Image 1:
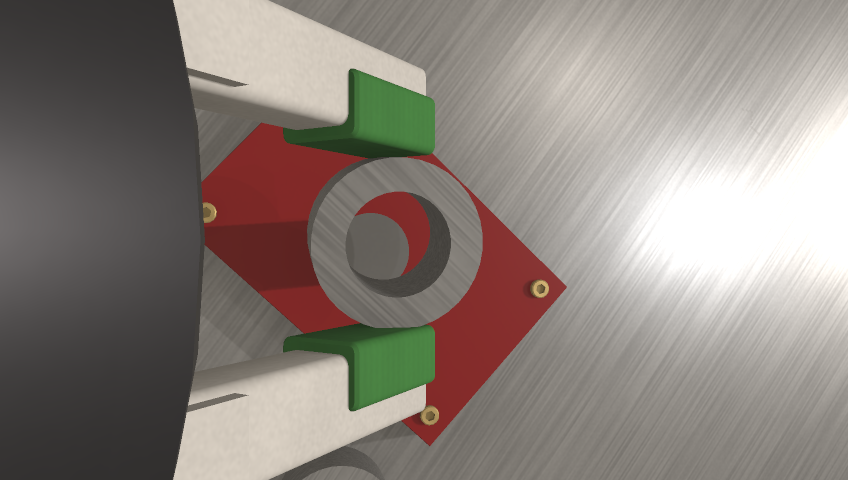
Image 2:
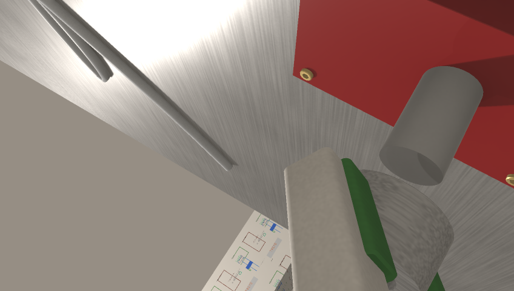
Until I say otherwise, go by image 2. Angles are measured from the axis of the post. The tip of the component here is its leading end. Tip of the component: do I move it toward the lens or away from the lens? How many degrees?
Toward the lens, 6°
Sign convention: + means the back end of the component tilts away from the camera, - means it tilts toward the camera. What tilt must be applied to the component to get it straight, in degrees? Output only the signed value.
+6
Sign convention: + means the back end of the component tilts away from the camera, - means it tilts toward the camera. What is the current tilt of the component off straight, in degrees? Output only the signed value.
-6
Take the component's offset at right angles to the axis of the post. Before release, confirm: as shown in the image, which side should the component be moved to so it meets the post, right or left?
Left
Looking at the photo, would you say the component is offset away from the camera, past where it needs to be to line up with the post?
Yes
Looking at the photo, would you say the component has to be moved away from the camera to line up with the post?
No
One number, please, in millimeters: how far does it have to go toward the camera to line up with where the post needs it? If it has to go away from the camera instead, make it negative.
+3 mm
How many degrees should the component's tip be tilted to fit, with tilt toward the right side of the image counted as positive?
-4°
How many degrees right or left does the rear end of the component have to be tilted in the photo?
4° right.
